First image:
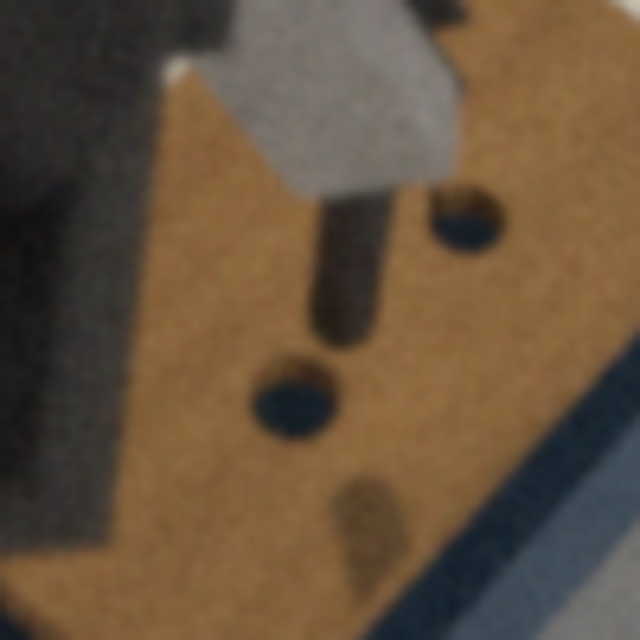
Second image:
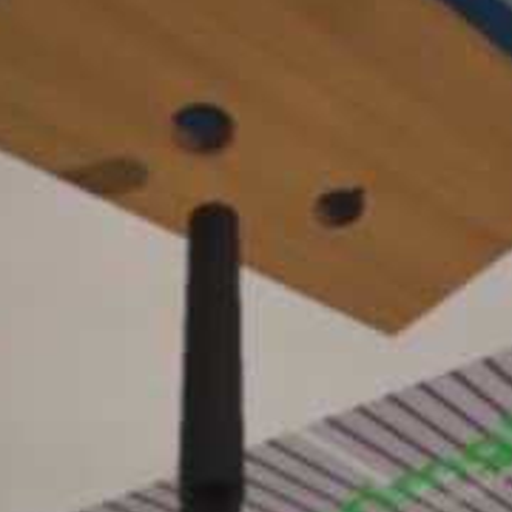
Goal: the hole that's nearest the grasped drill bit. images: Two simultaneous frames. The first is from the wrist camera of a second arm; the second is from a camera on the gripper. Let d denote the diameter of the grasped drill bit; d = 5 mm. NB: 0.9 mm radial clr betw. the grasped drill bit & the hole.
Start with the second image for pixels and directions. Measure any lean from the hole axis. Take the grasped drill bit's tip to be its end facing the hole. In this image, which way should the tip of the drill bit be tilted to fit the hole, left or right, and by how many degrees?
Left, 3 degrees

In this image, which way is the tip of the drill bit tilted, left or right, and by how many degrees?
Right, 3 degrees

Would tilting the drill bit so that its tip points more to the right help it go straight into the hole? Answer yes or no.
no

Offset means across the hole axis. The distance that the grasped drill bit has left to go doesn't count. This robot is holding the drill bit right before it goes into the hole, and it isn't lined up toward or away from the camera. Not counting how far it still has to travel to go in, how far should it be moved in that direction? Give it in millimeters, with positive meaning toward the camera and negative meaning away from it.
+2.9 mm

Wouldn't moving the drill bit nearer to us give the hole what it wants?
Yes

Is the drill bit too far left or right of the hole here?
right
